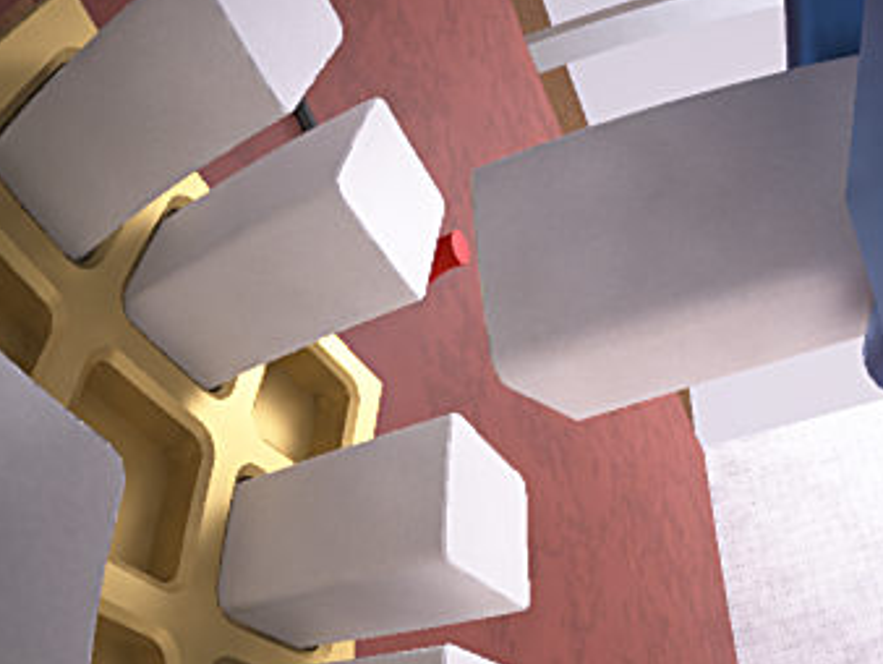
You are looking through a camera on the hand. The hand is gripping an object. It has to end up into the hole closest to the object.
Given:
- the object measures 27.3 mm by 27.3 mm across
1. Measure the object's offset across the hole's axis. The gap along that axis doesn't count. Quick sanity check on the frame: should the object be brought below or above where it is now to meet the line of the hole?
Below
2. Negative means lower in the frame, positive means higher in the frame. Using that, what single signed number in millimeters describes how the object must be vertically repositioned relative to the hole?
-2.2 mm
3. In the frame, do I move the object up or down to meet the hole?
down
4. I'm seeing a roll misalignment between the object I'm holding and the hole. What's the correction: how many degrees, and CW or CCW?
23° CW
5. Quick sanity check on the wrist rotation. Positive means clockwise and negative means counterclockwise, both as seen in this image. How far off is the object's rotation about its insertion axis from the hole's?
-23°
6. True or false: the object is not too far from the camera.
False
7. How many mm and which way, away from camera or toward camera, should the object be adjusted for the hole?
7.6 mm toward the camera.
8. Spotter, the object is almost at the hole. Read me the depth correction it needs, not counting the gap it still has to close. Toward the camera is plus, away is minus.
+7.6 mm
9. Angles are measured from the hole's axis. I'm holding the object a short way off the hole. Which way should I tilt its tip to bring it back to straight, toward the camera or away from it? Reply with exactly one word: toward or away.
away
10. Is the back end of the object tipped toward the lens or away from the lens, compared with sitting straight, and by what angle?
Away from the lens, 2°
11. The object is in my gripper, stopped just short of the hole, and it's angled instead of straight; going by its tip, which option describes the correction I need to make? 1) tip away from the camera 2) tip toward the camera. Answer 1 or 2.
1
